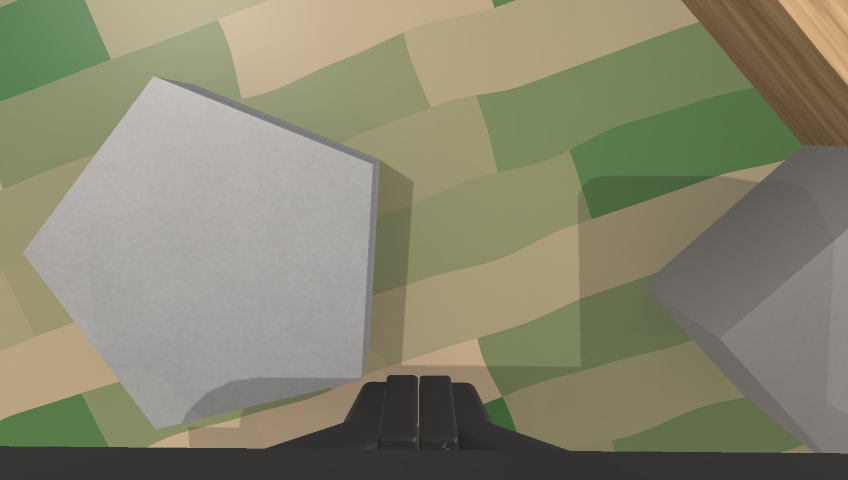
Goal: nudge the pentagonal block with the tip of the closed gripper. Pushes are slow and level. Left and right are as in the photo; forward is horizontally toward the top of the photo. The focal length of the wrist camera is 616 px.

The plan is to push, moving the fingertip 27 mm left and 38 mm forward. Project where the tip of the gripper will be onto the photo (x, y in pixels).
(263, 236)

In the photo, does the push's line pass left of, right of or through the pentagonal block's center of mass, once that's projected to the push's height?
Right of it

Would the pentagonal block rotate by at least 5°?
Yes.

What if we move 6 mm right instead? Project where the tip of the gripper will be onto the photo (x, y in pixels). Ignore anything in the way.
(451, 440)
